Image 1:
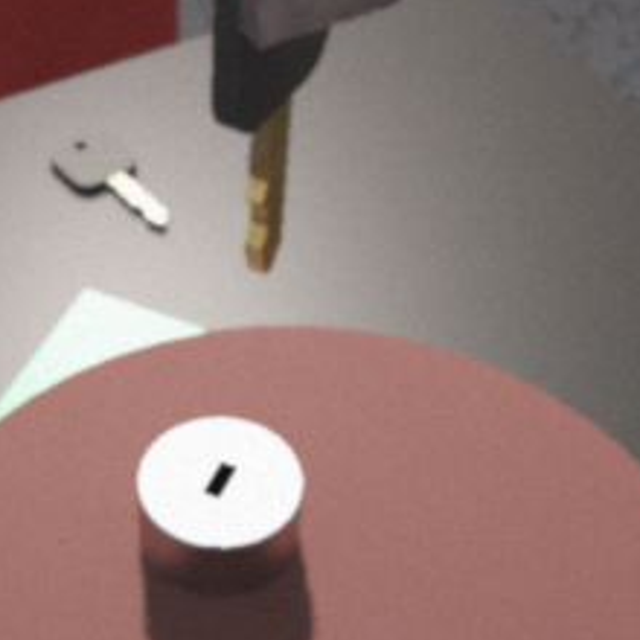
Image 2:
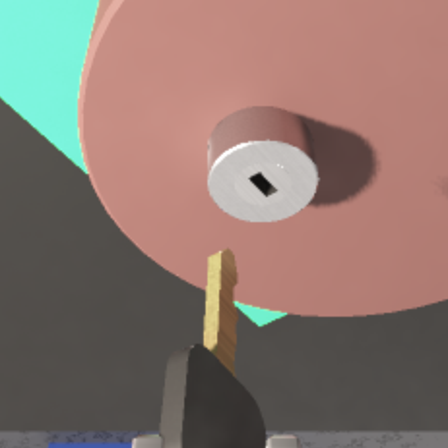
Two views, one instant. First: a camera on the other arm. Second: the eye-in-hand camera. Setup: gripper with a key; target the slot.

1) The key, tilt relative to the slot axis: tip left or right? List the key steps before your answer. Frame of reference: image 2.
Tip at [225, 253]
30 mm back along its center line: [219, 397]
If it were straight, that would be at [227, 401]
The difference has a component of 8.1 px left
At about 6.67 px/mm, that's 8.1 / 6.67 = 1.2 mm
Its back end leans asin(1.2 / 30) = 2° that way, so its tip points right
Answer: right
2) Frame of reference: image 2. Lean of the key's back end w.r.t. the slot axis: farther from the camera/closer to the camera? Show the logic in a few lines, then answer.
Tip at [225, 253]
30 mm back along its center line: [219, 397]
If it were straight, that would be at [227, 401]
The difference has a component of 4.0 px closer to the camera
At about 3.8 px/mm, that's 4.0 / 3.8 = 1.1 mm
Its back end leans asin(1.1 / 30) = 2° that way, so its tip points farther from the camera
Answer: closer
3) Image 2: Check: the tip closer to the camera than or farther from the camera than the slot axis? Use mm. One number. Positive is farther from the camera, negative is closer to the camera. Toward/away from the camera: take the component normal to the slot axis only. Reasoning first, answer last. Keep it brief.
Image 2: tip at [225, 253], slot at [263, 184]
Image 1: tip at [260, 268], slot at [220, 480]
Let g be the gap along the axis, d the offset away from image 2's camera, and s the offset to the right in image 2
s ≈ -8.1 mm
In image 2 it looks 12.0 mm out along the axis: 0.67 g + 0.74 d + 0.03 s = 12.0
In image 1 it looks 28.6 mm out along the axis: 0.63 g - 0.42 d - 0.66 s = 28.6
Solving: g = 29.9 mm, d = -10.5 mm
Answer: -10.5
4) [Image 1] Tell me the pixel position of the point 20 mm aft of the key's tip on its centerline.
[268, 142]
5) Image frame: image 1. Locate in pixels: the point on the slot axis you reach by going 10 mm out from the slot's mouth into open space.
[221, 435]
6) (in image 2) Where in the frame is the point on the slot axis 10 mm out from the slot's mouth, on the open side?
[265, 216]
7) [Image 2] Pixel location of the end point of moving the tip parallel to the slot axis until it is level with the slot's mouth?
[223, 148]
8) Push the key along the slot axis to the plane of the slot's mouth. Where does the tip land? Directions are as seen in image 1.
[252, 415]
